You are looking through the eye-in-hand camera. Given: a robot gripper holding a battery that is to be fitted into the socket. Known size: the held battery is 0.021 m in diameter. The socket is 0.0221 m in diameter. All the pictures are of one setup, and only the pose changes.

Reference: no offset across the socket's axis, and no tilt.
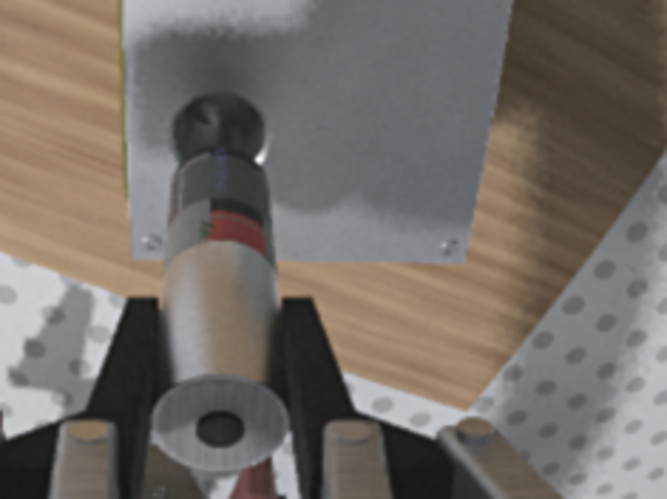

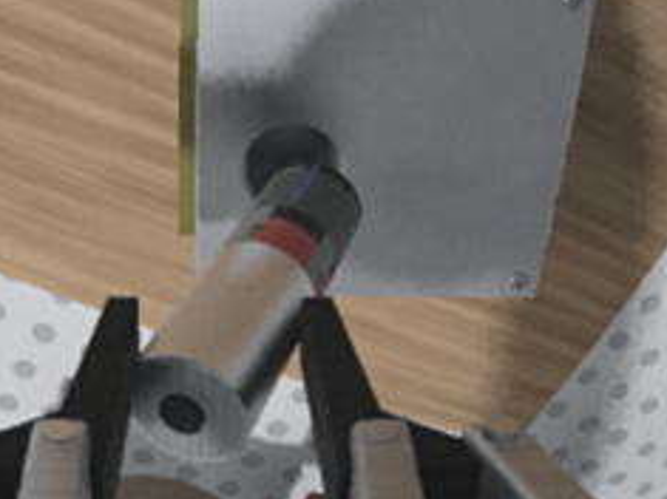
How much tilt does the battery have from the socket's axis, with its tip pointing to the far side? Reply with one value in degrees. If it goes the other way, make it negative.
5

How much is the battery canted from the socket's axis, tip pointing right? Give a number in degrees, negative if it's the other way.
21

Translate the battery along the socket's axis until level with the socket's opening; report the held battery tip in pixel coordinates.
(306, 168)

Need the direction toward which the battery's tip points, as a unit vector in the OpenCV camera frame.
[0.37, -0.46, 0.81]

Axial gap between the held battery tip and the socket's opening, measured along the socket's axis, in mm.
17.6 mm

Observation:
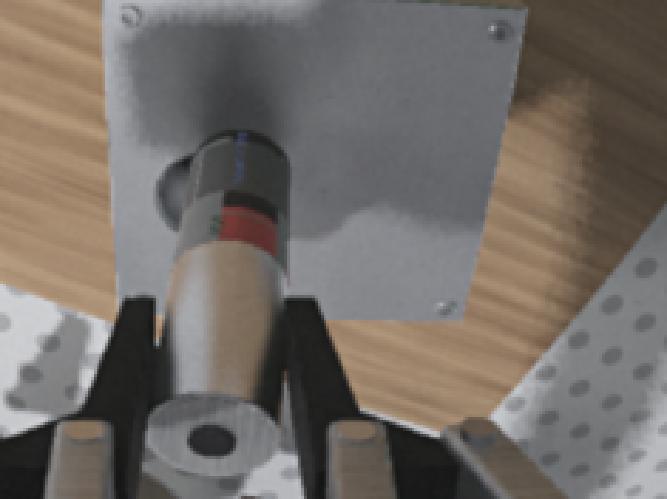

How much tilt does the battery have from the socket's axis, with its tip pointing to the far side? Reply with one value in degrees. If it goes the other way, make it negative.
-5

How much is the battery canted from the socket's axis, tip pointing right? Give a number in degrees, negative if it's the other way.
3

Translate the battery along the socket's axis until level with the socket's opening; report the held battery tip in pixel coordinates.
(240, 147)

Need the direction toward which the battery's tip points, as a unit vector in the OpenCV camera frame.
[0.08, -0.62, 0.78]

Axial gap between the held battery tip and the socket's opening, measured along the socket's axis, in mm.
9.9 mm

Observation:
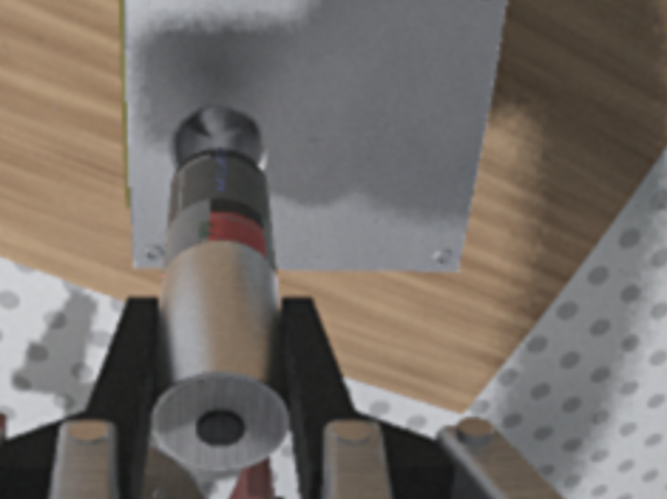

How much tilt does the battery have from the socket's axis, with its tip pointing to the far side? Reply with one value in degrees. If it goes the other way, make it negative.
1

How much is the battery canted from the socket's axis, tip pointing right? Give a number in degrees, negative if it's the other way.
0

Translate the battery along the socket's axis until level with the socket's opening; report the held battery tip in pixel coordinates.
(219, 132)

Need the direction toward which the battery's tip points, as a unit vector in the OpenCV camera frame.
[0.00, -0.53, 0.85]

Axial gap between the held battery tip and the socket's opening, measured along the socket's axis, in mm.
27.8 mm

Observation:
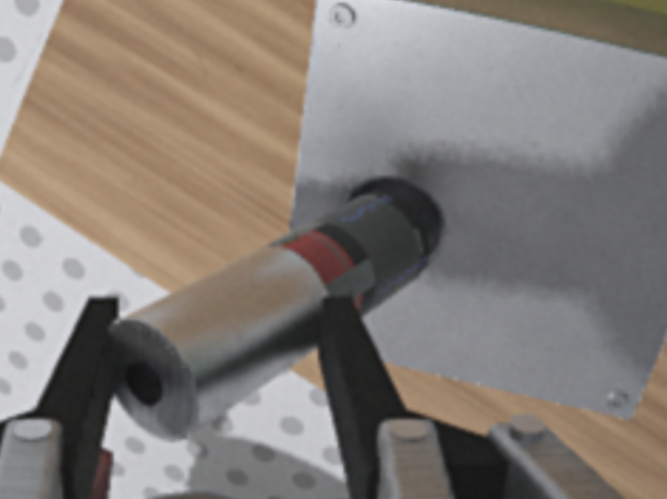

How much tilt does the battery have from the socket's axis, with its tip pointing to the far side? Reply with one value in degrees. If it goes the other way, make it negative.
0

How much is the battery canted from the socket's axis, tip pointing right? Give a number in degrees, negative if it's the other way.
22

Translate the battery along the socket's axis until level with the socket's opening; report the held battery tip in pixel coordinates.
(389, 227)

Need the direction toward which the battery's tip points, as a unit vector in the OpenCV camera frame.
[0.65, -0.30, 0.70]

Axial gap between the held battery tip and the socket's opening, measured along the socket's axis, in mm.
5.5 mm

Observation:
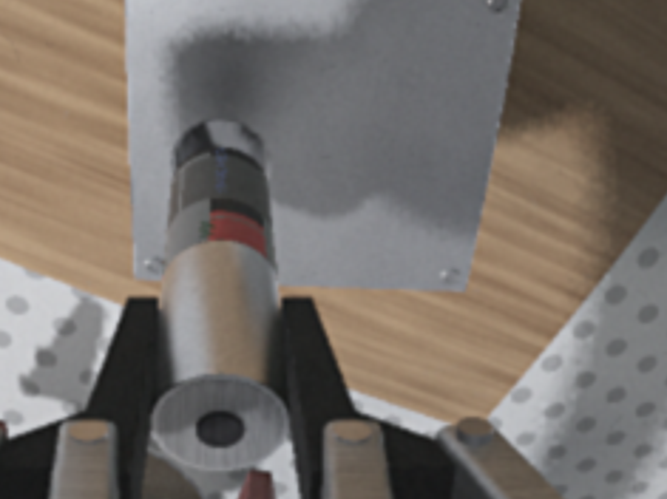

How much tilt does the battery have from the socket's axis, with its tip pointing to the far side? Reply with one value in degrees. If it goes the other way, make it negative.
0

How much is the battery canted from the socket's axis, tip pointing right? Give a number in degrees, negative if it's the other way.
-2

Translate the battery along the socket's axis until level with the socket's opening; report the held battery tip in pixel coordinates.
(223, 140)

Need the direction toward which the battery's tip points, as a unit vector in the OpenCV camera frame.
[0.00, -0.54, 0.84]

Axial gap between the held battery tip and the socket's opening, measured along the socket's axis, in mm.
23.0 mm

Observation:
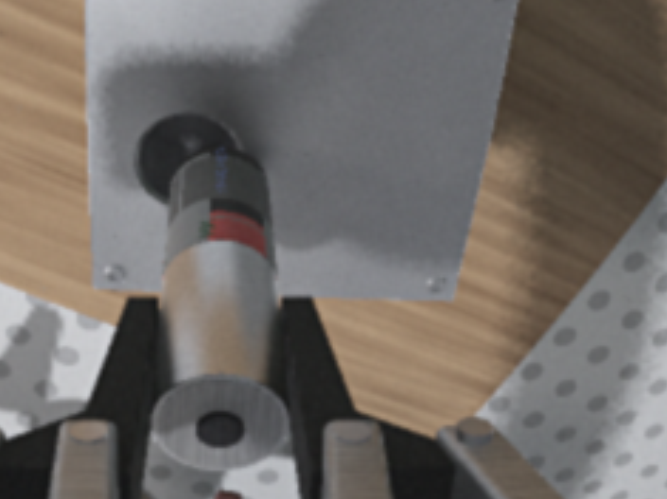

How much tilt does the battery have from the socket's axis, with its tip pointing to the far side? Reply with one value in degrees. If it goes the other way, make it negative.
0

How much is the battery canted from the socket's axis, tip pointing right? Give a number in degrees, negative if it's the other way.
0

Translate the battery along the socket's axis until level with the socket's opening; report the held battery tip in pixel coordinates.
(219, 175)

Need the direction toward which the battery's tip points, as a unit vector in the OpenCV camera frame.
[0.00, -0.54, 0.84]

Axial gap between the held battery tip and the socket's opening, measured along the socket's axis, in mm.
5.8 mm

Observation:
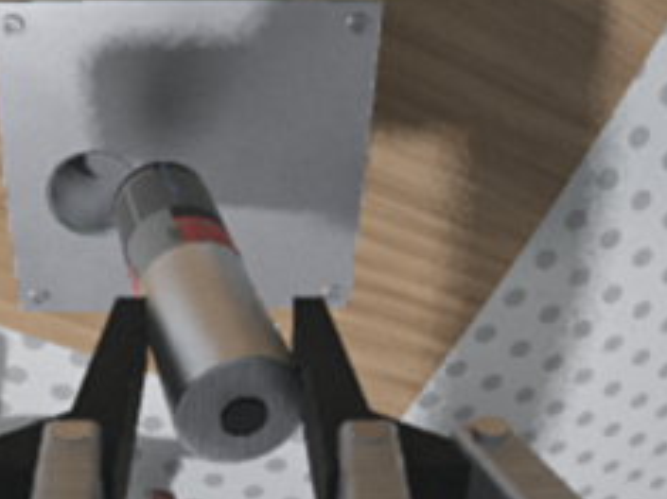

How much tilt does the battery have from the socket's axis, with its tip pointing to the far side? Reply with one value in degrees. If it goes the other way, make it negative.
4

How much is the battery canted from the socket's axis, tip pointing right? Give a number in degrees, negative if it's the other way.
-10

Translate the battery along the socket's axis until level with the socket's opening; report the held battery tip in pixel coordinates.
(160, 155)

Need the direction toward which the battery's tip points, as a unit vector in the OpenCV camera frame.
[-0.23, -0.46, 0.86]

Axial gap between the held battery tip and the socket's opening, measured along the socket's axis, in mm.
23.3 mm
